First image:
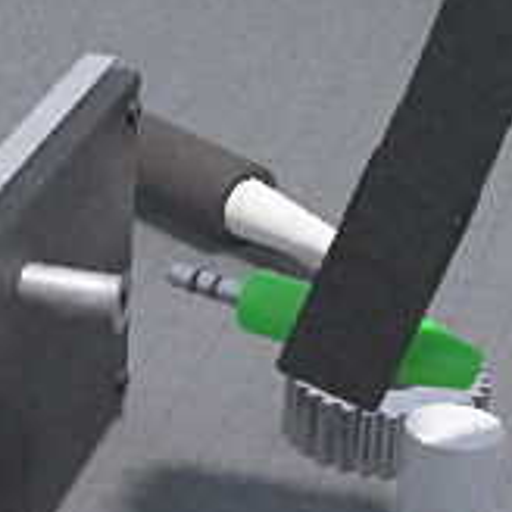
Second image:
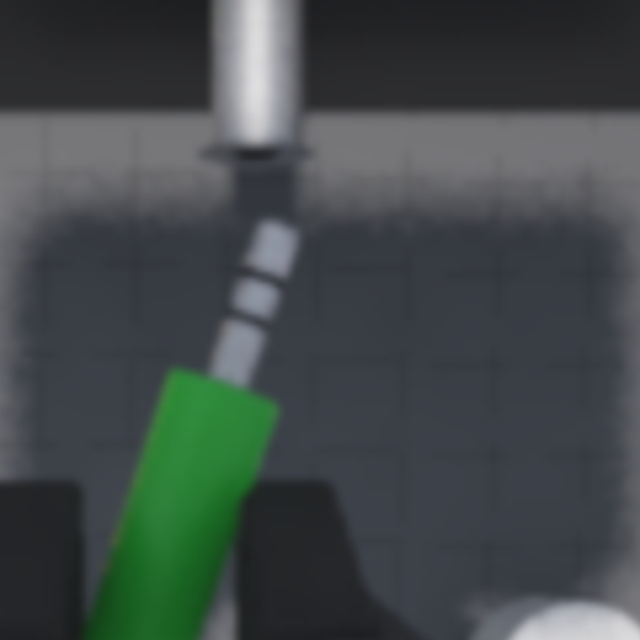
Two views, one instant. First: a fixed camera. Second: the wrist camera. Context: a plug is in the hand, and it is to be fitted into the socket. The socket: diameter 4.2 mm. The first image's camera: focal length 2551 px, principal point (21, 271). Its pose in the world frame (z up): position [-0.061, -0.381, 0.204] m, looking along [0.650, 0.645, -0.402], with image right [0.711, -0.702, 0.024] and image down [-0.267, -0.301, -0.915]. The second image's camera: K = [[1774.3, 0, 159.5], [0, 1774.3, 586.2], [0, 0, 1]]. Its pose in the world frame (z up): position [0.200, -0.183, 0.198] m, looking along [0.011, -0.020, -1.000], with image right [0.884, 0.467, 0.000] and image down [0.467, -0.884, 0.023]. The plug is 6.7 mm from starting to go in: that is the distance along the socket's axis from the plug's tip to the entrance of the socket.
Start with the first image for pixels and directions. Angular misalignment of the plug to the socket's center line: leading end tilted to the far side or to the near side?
far side

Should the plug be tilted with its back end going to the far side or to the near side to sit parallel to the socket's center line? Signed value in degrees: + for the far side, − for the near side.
17

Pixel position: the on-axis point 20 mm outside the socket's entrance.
(255, 321)

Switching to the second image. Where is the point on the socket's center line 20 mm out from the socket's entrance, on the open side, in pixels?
(256, 394)

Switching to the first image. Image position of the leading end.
(171, 273)

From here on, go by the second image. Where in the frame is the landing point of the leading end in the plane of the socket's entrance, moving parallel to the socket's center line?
(280, 140)

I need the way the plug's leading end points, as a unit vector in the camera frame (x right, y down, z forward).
[0.32, -0.95, -0.03]

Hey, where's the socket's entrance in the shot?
(256, 153)

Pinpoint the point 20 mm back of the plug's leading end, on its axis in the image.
(201, 459)

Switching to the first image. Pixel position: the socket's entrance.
(123, 301)

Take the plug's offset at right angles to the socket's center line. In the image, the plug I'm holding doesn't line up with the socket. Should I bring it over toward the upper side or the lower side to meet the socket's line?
lower

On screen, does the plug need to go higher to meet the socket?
No

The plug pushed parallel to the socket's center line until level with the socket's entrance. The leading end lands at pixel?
(127, 267)

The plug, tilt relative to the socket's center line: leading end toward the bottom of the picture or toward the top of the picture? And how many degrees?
up, 8°

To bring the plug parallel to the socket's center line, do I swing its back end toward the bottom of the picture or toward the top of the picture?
up

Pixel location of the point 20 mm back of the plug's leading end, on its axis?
(289, 311)

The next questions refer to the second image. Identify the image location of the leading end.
(280, 224)
